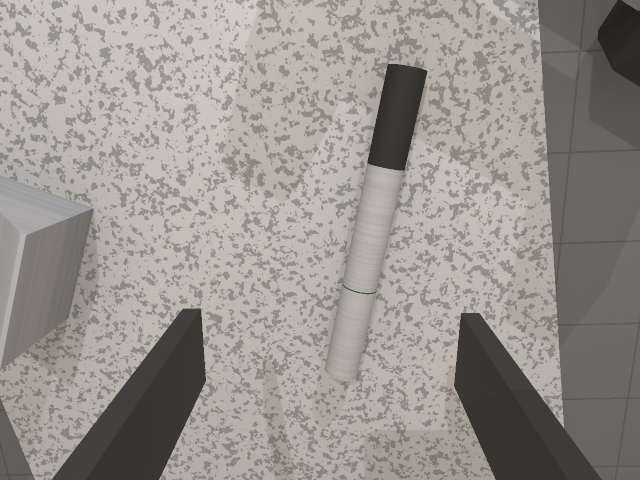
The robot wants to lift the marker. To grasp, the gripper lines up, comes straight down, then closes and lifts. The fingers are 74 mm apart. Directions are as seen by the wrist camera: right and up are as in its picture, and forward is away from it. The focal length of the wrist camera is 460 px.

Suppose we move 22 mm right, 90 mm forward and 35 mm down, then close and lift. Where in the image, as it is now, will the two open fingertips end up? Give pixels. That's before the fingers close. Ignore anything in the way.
[295, 372] and [447, 375]

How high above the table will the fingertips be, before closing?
6 mm

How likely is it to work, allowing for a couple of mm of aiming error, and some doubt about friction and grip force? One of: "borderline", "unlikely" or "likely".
likely

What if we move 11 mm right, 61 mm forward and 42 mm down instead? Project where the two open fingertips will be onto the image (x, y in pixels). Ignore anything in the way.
[266, 409] and [440, 412]

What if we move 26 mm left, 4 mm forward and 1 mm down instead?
[122, 342] and [366, 347]
